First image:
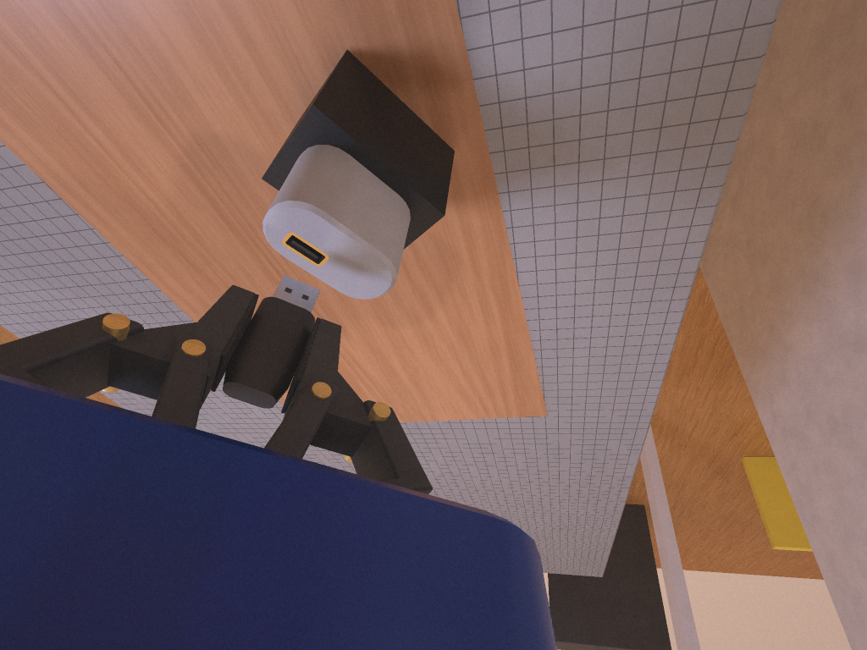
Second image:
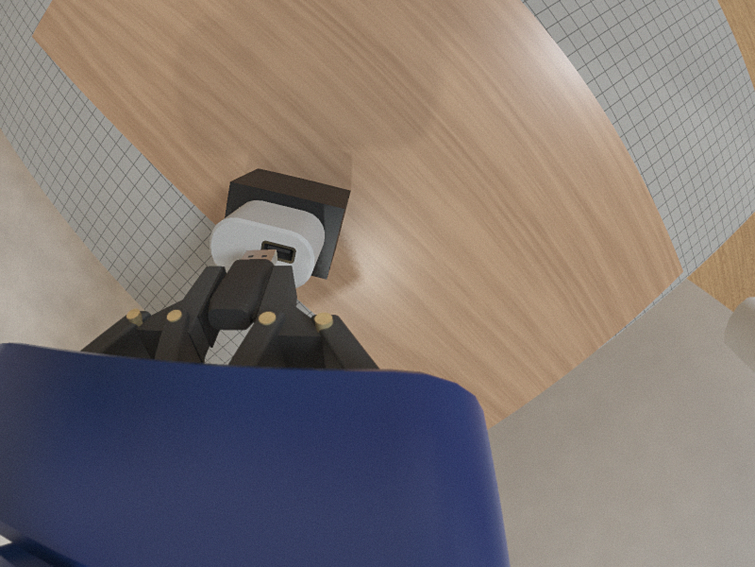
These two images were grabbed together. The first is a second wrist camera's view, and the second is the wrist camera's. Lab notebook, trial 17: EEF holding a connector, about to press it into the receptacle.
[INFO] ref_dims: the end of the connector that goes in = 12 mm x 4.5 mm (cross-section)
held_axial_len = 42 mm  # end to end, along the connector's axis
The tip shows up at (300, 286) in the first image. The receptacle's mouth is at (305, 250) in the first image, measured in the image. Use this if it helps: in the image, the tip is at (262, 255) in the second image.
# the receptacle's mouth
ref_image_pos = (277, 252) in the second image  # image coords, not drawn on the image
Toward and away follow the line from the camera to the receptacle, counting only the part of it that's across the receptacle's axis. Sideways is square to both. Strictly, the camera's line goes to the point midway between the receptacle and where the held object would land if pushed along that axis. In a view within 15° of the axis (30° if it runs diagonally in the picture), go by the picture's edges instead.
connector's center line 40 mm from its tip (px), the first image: (252, 389)
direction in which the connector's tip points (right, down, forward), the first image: [0.09, -0.70, 0.71]
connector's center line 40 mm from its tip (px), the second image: (230, 315)
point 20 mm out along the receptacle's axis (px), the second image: (264, 271)
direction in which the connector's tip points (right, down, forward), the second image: [-0.03, -0.50, 0.86]
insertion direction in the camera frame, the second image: [0.00, -0.42, 0.91]
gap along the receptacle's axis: 12.3 mm
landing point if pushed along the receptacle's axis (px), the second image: (270, 244)
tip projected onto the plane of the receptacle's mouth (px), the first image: (311, 260)

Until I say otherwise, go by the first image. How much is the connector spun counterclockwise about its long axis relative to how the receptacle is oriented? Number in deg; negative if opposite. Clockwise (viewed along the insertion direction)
16

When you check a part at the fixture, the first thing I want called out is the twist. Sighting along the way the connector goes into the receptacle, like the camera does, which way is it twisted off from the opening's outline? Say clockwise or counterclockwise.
counterclockwise

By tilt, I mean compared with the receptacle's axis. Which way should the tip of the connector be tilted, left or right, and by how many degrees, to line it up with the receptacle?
Left, 2 degrees

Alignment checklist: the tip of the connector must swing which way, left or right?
left

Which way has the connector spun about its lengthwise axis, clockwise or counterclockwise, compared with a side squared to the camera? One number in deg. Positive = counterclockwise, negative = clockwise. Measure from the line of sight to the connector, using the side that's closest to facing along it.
2

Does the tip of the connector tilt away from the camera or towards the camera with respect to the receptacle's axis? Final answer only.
away

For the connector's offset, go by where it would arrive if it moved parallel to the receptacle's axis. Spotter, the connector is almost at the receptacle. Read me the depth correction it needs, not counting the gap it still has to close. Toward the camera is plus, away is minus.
+3.3 mm

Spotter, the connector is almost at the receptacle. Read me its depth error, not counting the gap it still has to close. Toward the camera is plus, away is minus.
-3.3 mm

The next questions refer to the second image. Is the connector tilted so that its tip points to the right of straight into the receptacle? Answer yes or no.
no

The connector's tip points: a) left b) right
a
